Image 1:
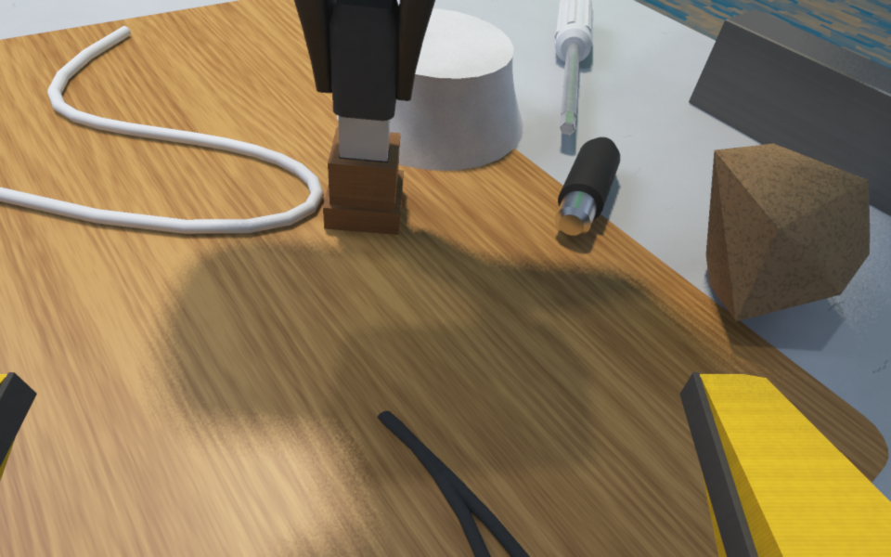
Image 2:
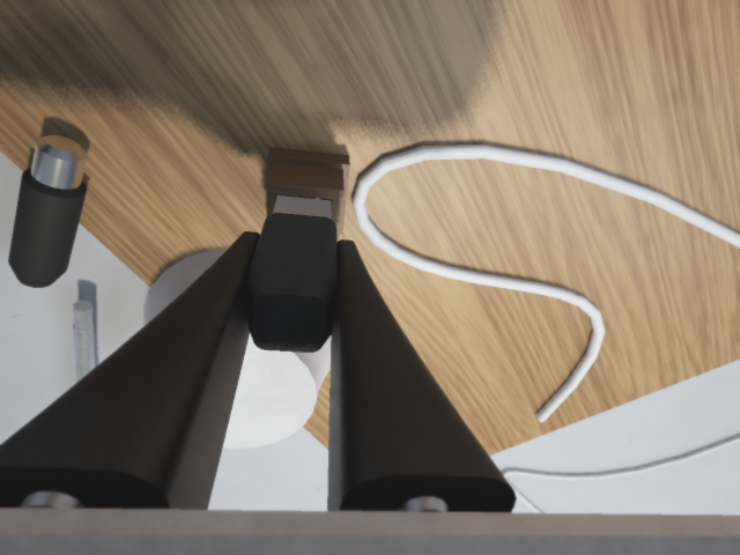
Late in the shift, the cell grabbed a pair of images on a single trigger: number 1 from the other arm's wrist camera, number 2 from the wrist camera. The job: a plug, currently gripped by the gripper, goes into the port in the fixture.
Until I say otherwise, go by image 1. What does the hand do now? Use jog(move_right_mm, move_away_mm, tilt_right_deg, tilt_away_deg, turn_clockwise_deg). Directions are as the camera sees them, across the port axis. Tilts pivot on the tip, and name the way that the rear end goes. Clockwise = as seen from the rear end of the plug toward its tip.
jog(-0.1, 0.0, 0, 0, 0)
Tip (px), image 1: [365, 147]
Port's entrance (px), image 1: [365, 147]
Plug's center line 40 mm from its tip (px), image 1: [365, 29]
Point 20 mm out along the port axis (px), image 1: [365, 93]
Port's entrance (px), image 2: [303, 219]
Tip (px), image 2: [303, 220]
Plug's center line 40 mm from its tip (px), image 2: [292, 297]
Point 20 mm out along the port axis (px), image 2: [299, 253]
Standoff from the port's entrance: 0.2 mm
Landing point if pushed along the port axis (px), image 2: [303, 219]
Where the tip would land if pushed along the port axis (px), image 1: [365, 147]
